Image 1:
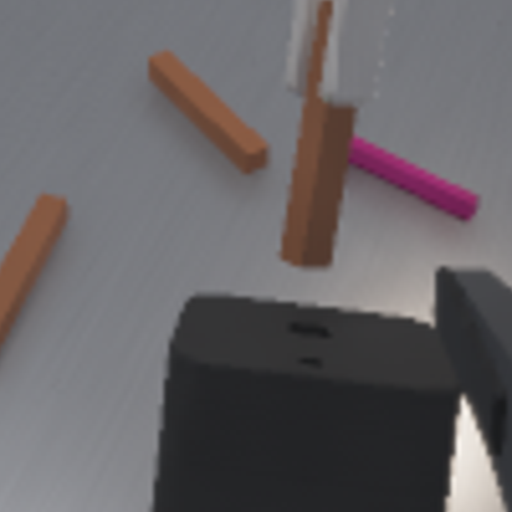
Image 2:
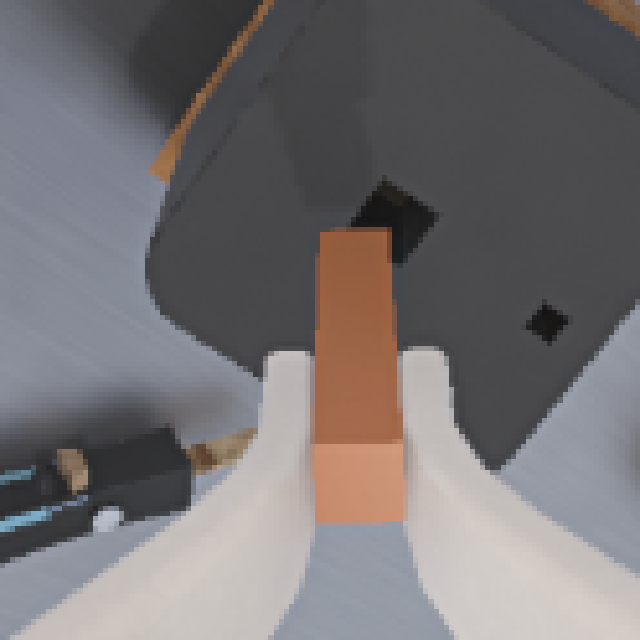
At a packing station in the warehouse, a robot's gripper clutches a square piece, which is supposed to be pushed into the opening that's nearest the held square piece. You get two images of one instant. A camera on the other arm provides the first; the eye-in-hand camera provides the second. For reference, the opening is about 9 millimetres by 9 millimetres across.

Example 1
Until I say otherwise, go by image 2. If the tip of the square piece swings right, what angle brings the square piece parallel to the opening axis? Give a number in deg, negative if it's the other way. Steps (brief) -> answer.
Tip at x=354, y=262
50 mm back along its center line: x=357, y=443
If it were straight, that would be at x=344, y=459
The difference has a component of 12.8 px right
At about 10.28 px/mm, that's 12.8 / 10.28 = 1.2 mm
Its rear end leans asin(1.2 / 50) = 1° that way, so its tip points left
So: +1
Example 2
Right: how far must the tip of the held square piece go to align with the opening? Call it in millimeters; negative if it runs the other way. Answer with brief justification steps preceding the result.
Tip at x=354, y=262, opening at x=392, y=223
Gap along the axis ≈ 14.0 mm
Pushed straight in, it lands at x=356, y=221
Its miss has a component of 35.4 px left
Scale that way ≈ 7.73 px/mm
Offset = 35.4 / 7.73 = 4.6 mm
So: +4.6
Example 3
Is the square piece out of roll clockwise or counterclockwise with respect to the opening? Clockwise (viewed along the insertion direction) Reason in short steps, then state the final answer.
Across its tip, its midline runs from x=320, y=263 to x=388, y=262
Matched to the opening, that would run from x=326, y=244 to x=382, y=280
So it's rolled about 35° counterclockwise
So: counterclockwise
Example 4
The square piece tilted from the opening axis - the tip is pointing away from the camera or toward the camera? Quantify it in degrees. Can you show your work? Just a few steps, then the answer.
If it were straight, the square piece would be seen about 23° from end-on
It's seen about 21° from end-on
Its rear end leans 23 - 21 = 2° toward the camera, so its tip points away from the camera
So: away, 2 degrees
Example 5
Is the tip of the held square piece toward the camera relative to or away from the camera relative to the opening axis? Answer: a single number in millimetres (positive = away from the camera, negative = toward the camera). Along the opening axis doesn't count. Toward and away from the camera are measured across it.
-0.1
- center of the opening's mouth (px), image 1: x=308, y=330
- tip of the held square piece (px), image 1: x=304, y=263
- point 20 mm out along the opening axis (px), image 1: x=319, y=241
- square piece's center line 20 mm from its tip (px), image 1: x=318, y=176
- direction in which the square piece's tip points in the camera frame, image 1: [-0.15, 0.98, 0.12]
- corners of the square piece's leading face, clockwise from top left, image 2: x=319, y=231, x=388, y=230, x=389, y=294, x=321, y=295
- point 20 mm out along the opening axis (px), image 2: x=392, y=284
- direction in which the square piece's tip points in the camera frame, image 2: [-0.05, -0.29, 0.96]
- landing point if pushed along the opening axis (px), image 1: x=297, y=324
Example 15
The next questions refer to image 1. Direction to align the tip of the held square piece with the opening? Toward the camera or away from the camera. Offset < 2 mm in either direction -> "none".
toward
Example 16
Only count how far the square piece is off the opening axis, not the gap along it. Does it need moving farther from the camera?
No.
